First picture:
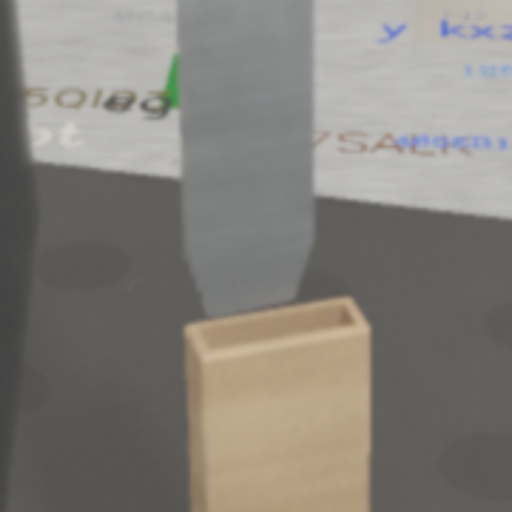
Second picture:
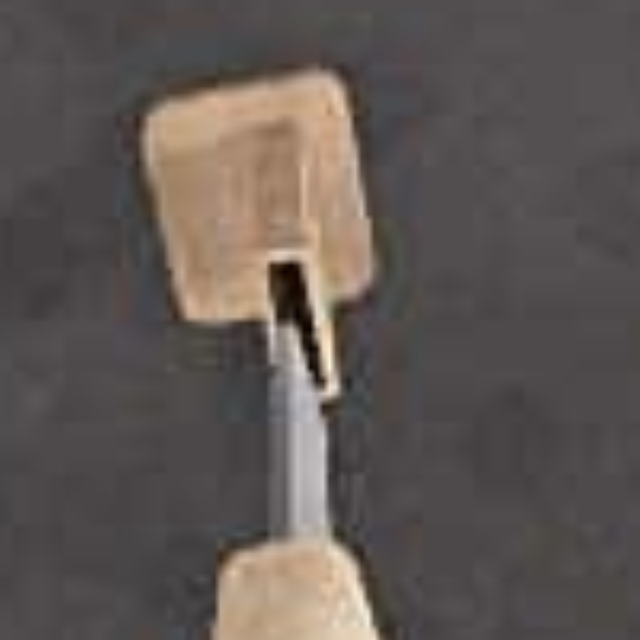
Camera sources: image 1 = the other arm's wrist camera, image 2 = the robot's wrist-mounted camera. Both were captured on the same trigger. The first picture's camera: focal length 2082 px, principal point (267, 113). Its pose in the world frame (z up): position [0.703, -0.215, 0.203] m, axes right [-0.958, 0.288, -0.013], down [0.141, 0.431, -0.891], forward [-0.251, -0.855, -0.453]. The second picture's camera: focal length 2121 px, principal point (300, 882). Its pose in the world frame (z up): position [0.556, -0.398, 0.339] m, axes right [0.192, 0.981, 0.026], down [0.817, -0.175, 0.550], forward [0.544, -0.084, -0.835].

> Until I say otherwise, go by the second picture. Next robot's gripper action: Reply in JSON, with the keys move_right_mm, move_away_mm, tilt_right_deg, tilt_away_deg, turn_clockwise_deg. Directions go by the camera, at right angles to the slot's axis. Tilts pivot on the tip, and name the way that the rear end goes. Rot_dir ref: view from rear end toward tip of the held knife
{"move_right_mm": -0.3, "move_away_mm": -3.2, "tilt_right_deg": 1, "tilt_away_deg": 0, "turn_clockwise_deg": 5}
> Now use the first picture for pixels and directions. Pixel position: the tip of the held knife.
(250, 306)
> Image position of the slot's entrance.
(277, 326)
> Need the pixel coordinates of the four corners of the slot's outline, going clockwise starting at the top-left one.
(198, 327), (343, 302), (357, 324), (209, 350)
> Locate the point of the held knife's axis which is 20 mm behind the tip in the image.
(248, 149)
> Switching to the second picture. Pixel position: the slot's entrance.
(295, 328)
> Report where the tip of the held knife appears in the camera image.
(300, 360)
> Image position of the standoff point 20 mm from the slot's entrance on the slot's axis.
(299, 383)
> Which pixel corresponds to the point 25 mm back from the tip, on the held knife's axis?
(300, 432)
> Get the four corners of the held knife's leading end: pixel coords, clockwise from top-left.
(285, 323), (293, 321), (316, 396), (307, 398)
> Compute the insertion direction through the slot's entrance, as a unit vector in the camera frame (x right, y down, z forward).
[-0.03, -0.55, 0.83]
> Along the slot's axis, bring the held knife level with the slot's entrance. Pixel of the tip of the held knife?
(300, 351)
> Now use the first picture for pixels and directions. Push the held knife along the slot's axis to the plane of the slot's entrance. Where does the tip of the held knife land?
(251, 330)
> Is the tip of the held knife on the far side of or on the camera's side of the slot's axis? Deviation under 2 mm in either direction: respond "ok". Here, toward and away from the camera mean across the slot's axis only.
ok
